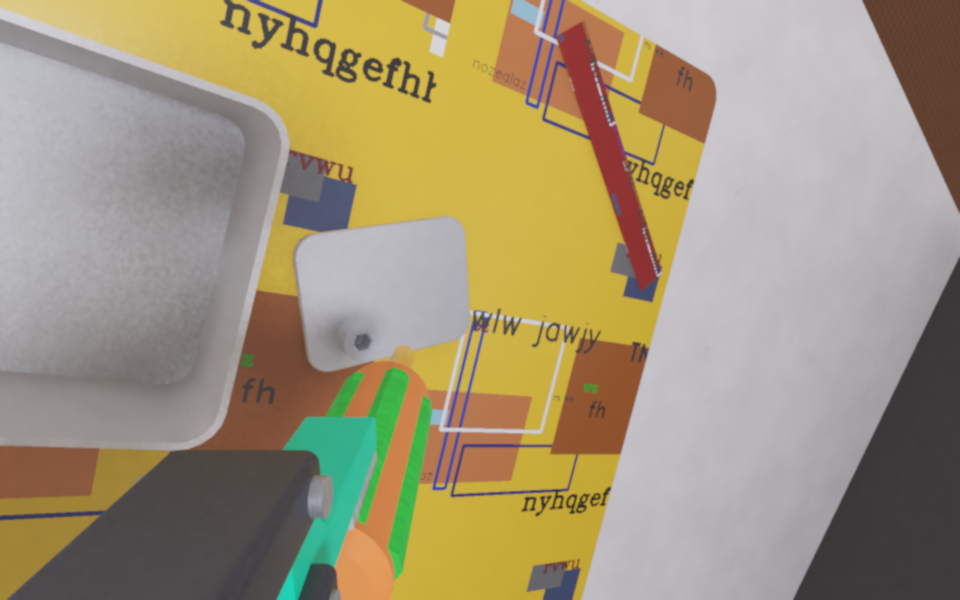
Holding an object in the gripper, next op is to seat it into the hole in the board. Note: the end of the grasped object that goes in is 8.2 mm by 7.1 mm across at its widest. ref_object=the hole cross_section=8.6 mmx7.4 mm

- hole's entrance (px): [363, 342]
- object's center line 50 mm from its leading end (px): [380, 419]
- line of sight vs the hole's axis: 26.5°
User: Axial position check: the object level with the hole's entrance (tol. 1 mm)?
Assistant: no
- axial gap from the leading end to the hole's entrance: 0.062 m
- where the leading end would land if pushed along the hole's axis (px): [344, 314]
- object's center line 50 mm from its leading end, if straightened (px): [478, 405]
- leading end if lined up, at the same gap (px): [424, 388]
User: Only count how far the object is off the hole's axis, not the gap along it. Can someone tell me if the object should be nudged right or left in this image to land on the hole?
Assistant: It should be nudged right.
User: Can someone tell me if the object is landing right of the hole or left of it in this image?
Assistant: It's landing left of it.
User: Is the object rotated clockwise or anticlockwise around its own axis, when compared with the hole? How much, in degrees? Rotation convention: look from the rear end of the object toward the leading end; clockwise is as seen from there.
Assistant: clockwise, 3.1°
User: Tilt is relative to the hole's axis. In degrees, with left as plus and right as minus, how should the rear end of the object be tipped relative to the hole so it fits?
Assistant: -31.8°
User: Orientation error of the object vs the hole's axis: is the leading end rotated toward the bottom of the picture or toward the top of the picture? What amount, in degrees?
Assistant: up, 0.9°
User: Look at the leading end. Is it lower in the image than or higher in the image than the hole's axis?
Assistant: higher
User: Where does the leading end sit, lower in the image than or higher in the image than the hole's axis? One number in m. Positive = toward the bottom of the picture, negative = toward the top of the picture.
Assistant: -0.014
